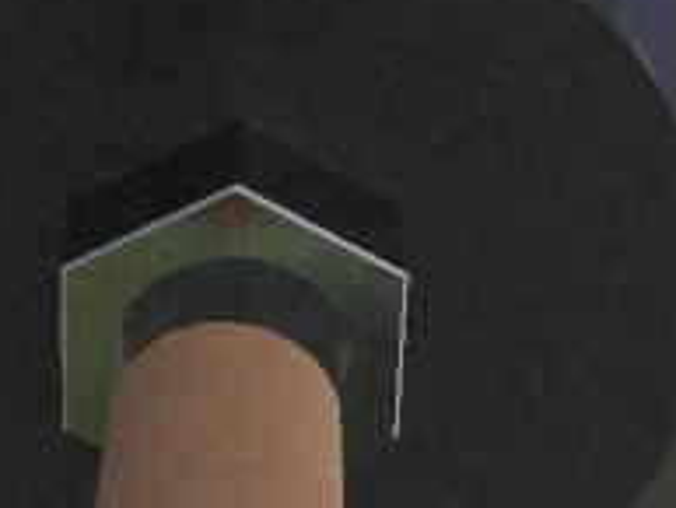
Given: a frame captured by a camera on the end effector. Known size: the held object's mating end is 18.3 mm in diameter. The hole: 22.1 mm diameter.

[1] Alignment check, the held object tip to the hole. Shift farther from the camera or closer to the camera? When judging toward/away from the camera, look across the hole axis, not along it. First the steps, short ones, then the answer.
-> Tip at [226, 419], hole at [232, 356]
Gap along the axis ≈ 17.2 mm
Pushed straight in, it lands at [230, 270]
Its miss has a component of 86.0 px closer to the camera
Scale that way ≈ 8.97 px/mm
Offset = 86.0 / 8.97 = 9.6 mm
So: Farther
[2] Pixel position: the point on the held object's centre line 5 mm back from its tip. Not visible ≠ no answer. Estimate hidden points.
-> [222, 470]
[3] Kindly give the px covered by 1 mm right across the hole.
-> 10.6
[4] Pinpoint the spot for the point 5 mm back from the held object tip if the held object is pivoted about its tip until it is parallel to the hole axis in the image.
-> [224, 472]
